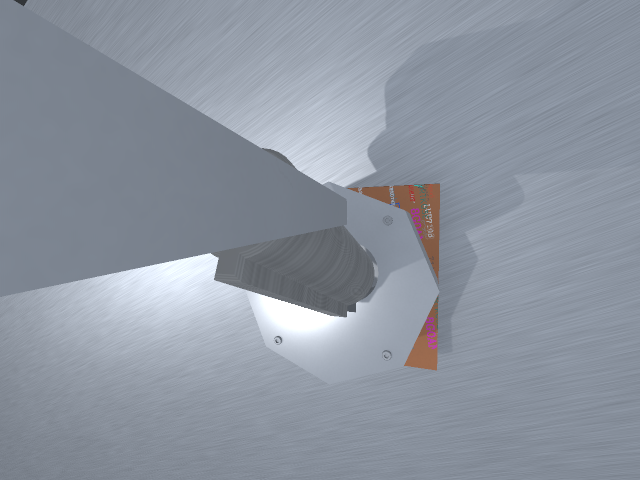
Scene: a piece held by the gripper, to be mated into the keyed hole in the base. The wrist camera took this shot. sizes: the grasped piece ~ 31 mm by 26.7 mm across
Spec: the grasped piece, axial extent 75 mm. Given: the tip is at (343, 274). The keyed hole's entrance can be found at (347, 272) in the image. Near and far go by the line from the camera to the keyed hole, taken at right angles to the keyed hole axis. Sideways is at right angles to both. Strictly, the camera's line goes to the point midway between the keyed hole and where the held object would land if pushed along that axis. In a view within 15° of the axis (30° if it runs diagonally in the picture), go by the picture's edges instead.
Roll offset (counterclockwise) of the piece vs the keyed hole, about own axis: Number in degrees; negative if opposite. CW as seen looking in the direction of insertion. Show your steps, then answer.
Across its tip, its midline runs from (340, 308) to (347, 242)
Matched to the keyed hole, that would run from (340, 308) to (347, 242)
So it's rolled about 0°
=> 0
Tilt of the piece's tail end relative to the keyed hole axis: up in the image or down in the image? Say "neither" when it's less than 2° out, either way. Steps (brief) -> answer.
Tip at (343, 274)
30 mm back along its center line: (317, 255)
If it were straight, that would be at (320, 288)
The difference has a component of 29.8 px up in the image
At about 2.97 px/mm, that's 29.8 / 2.97 = 10.0 mm
Its tail end leans asin(10.0 / 30) = 19° that way, so its tip points down in the image
=> up
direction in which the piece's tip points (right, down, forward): [0.38, 0.31, 0.87]
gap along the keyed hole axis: 7.2 mm
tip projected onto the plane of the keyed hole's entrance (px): (347, 272)
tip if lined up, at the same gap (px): (343, 274)
